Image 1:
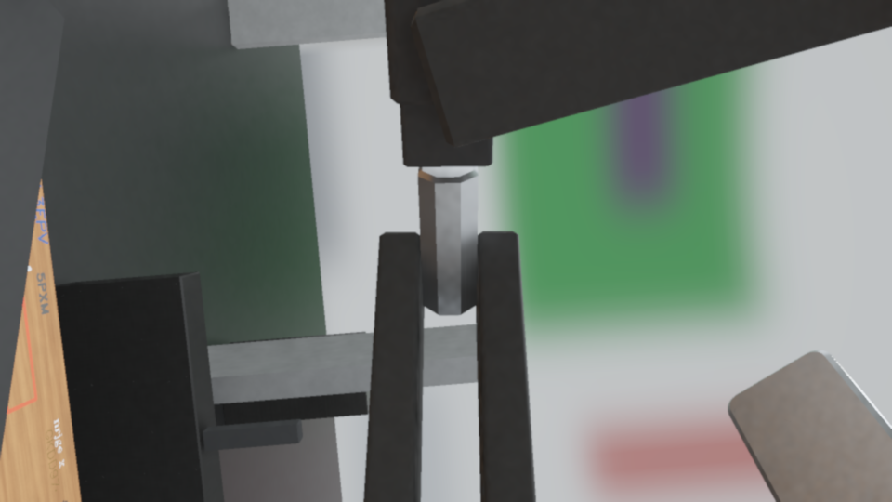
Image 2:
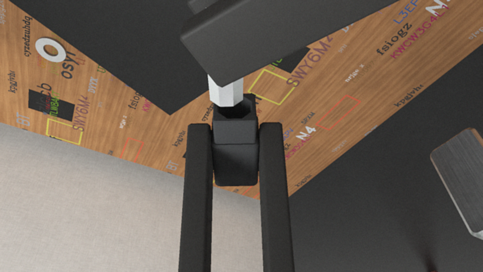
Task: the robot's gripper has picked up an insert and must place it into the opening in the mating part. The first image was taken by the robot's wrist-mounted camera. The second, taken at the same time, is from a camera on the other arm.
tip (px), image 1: (447, 166)
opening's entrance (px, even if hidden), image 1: (447, 150)
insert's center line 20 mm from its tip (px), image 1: (449, 255)
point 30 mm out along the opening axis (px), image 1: (449, 285)
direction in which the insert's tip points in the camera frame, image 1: [-0.01, -0.85, -0.52]
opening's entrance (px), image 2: (234, 106)
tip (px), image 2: (226, 97)
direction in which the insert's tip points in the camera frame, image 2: [0.00, 0.69, 0.72]
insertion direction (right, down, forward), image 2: [0.00, 0.69, 0.72]
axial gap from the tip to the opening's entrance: 4.3 mm
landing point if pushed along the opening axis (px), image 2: (227, 106)
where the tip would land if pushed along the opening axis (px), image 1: (447, 145)
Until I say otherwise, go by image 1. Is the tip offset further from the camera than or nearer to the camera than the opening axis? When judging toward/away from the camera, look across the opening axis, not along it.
further
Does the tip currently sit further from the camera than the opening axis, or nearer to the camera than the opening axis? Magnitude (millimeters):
2.7 mm further
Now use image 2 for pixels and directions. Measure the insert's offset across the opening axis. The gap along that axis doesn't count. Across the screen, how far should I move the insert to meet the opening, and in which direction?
2.7 mm to the right
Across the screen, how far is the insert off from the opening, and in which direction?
2.7 mm to the left
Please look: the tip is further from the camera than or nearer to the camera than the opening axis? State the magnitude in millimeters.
0.2 mm further
